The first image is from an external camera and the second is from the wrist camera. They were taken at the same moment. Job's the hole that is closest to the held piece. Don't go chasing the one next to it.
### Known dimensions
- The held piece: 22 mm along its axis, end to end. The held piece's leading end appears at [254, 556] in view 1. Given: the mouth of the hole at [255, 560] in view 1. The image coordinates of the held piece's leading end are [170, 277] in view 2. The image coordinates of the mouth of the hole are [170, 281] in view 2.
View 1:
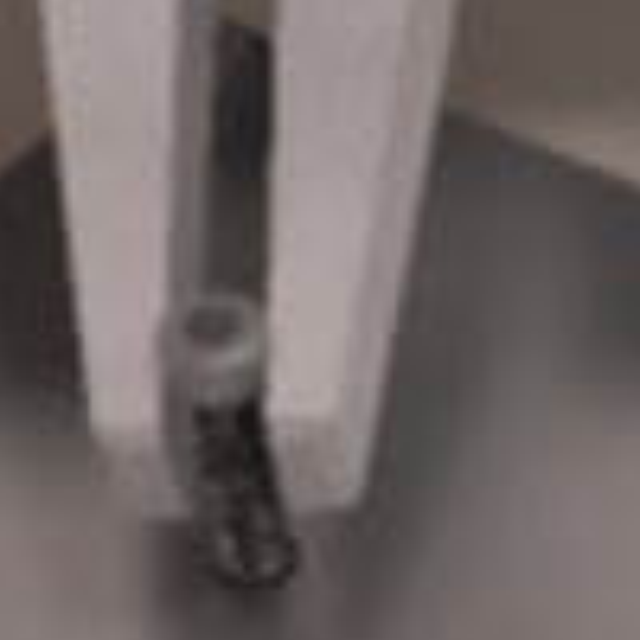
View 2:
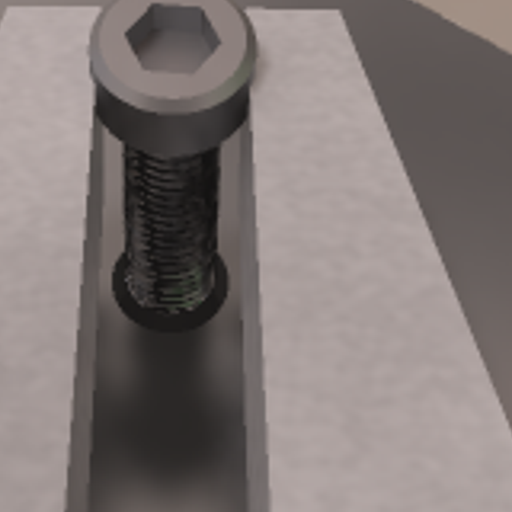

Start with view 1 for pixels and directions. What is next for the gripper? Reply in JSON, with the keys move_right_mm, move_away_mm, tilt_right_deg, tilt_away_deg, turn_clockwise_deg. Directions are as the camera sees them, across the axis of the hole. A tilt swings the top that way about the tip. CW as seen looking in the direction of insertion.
{"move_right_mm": 0.0, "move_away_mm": 0.0, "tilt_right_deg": 0, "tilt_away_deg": 0, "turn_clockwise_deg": 0}
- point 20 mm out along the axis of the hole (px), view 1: [215, 347]
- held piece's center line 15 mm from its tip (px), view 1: [224, 398]
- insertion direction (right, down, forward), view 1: [0.06, 0.76, 0.65]
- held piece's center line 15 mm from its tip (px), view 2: [172, 120]
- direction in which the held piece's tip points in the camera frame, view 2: [0.01, 0.60, 0.80]
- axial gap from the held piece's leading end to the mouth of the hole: 0.4 mm
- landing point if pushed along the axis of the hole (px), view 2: [170, 281]
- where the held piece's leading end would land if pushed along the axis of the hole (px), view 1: [255, 560]
